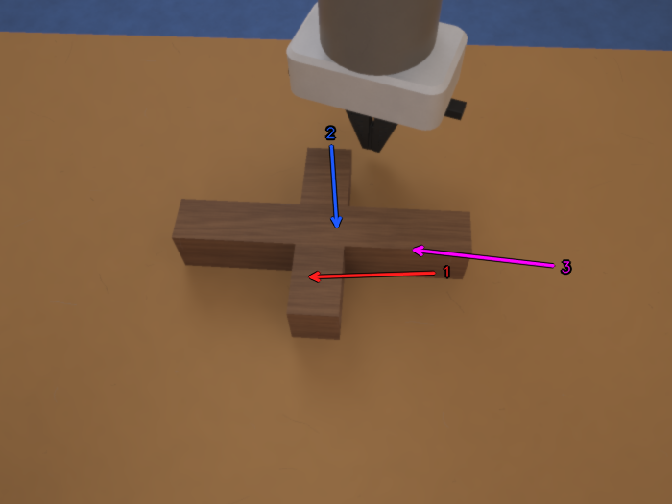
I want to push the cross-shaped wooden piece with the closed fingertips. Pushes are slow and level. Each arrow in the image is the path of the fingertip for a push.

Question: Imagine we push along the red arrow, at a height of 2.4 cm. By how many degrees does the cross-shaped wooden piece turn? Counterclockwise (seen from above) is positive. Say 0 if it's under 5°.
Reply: -19
